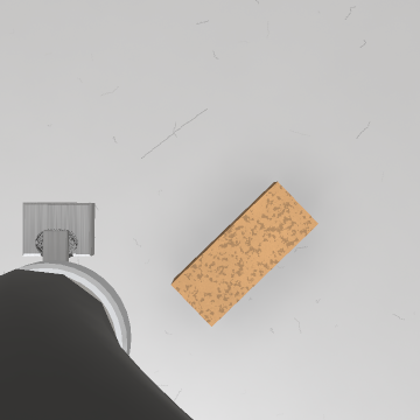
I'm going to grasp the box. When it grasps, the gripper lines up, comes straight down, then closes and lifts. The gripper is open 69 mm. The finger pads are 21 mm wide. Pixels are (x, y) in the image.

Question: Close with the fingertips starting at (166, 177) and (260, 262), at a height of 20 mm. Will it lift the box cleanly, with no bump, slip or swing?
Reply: No.
